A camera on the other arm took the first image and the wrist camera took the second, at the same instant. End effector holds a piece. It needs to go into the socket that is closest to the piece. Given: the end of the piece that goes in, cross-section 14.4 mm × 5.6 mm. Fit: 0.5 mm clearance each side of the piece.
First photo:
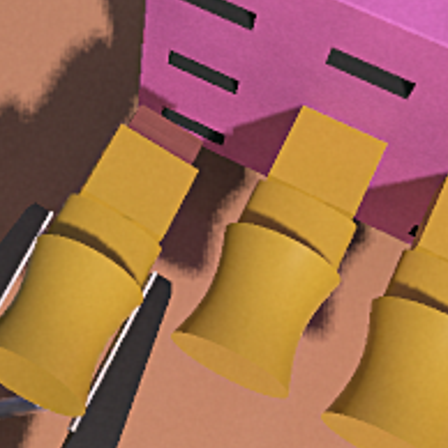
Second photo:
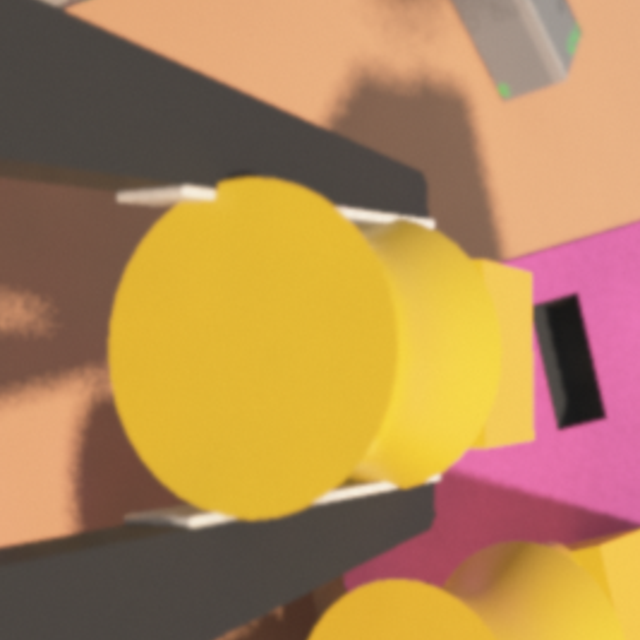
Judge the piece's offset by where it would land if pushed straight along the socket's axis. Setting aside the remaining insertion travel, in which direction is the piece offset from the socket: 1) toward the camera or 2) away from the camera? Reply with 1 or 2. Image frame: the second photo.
2
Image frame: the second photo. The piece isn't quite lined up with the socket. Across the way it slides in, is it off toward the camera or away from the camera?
away
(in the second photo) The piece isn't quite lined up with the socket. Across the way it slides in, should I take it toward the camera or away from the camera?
toward
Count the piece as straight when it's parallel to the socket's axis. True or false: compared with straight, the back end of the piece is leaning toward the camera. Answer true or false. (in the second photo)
true
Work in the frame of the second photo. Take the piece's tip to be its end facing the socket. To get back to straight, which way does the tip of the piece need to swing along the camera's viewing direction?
Toward the camera
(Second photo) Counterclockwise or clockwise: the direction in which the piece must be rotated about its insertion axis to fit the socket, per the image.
counterclockwise
